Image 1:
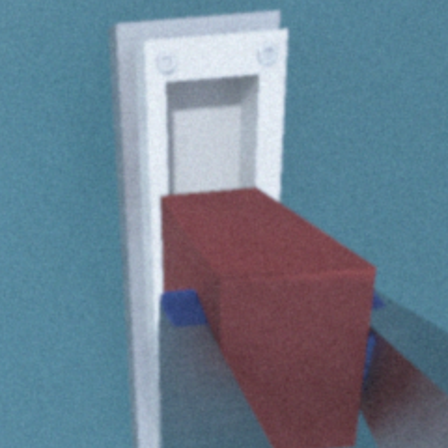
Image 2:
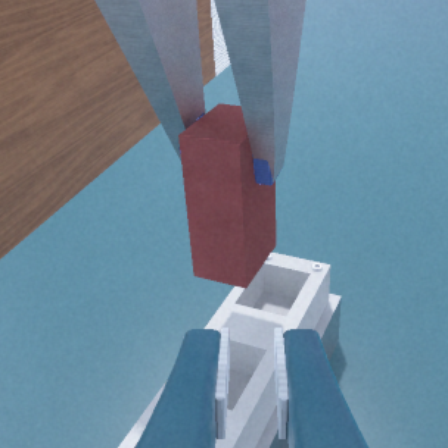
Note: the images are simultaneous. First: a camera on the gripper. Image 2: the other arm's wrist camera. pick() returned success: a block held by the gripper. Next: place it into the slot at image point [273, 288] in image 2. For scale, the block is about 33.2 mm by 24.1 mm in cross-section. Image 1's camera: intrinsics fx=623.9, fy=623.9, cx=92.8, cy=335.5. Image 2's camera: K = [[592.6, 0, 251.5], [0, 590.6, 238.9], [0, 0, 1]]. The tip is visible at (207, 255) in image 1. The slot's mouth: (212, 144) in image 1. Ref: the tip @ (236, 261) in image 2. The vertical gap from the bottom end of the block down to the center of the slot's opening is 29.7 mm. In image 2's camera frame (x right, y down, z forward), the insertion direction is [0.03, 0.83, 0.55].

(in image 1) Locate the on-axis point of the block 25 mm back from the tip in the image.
(232, 288)
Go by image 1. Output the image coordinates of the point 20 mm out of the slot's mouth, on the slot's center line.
(229, 154)
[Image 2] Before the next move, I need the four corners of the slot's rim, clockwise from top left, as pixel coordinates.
(262, 262), (310, 273), (286, 316), (234, 303)
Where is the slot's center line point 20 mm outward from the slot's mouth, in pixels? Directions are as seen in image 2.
(273, 254)
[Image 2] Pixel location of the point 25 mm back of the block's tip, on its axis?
(233, 211)
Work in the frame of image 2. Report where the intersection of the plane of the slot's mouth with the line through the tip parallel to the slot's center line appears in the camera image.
(239, 313)
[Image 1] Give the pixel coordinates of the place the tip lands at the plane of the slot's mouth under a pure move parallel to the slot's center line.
(186, 226)
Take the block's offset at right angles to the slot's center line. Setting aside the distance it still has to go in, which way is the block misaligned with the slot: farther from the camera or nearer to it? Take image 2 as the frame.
Nearer
